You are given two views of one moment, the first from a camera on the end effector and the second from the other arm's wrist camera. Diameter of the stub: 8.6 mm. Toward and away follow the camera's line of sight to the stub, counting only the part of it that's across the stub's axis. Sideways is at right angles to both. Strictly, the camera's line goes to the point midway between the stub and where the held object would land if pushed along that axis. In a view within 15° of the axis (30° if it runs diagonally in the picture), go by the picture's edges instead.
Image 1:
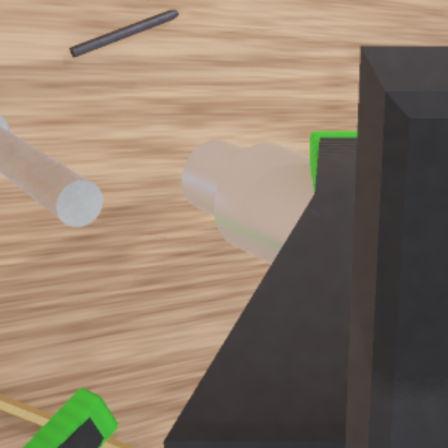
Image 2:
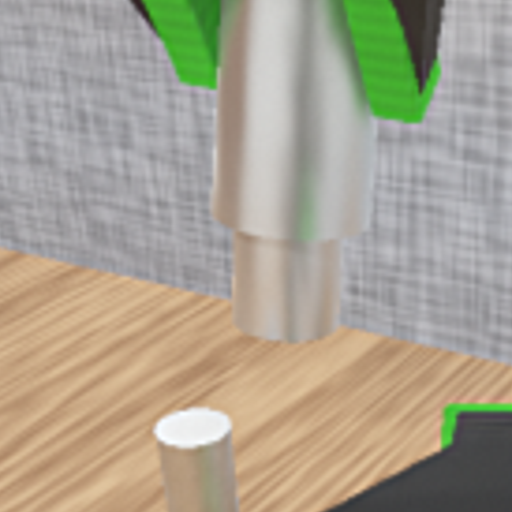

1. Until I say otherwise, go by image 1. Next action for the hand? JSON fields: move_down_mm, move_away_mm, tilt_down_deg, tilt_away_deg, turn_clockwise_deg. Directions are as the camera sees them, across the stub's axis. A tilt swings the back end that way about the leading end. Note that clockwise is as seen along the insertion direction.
{"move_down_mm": 16.3, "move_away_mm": -20.0, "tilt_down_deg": 0, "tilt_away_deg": -8, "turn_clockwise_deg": 0}
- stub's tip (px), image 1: (80, 203)
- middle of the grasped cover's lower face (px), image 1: (210, 173)
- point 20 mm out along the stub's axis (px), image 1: (126, 236)
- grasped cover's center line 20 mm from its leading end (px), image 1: (279, 205)
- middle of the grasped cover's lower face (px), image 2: (284, 323)
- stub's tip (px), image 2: (193, 427)
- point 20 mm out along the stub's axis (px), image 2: (172, 263)
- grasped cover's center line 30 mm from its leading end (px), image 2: (298, 87)
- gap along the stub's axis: 1.6 mm
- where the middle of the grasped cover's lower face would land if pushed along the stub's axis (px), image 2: (285, 334)
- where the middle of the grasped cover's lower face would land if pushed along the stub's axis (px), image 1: (206, 171)

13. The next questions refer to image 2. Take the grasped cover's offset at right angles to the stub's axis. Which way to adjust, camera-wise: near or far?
Near.

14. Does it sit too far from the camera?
Yes.

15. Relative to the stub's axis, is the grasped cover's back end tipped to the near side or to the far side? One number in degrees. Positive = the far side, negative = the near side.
3.3

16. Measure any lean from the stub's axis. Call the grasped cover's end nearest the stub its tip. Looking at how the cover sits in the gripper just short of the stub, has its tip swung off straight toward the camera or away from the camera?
Its tip has swung 3.3° toward the camera.
